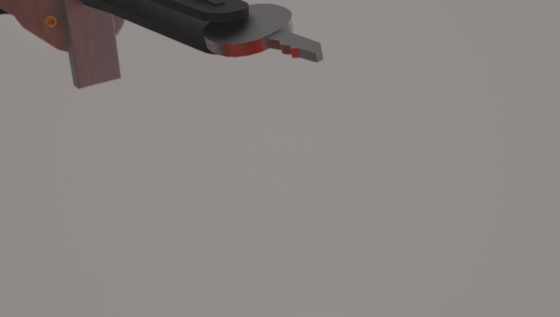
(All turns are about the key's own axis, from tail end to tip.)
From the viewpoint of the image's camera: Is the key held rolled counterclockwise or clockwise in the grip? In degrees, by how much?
13° counterclockwise
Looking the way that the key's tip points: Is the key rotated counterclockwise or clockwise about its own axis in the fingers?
Clockwise
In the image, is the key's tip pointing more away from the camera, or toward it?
Toward
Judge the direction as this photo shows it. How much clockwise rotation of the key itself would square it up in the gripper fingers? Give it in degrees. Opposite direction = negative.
+13
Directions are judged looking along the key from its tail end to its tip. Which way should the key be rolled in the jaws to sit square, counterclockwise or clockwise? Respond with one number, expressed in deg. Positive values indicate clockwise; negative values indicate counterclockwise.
-13
